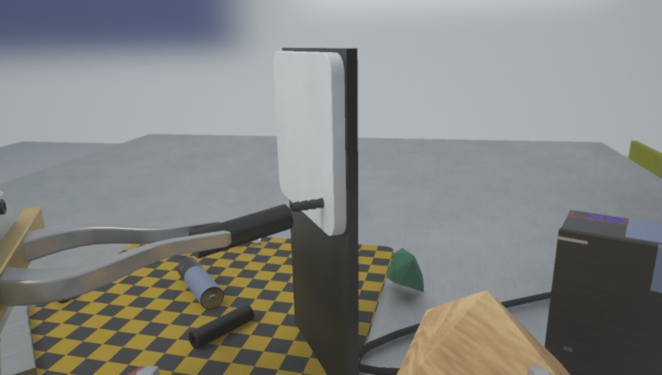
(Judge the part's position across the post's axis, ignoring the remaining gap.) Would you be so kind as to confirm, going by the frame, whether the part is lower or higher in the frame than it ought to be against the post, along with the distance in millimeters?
Lower, 3.0 mm
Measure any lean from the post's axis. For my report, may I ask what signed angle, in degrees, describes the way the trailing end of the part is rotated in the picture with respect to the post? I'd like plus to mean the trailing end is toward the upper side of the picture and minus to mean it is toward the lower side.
-8°
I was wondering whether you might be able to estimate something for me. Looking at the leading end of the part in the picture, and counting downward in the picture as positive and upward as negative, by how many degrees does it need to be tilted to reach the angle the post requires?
+8°
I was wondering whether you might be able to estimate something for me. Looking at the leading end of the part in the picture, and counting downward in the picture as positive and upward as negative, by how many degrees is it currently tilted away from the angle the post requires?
-8°
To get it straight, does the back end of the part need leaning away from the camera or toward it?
Away from the camera
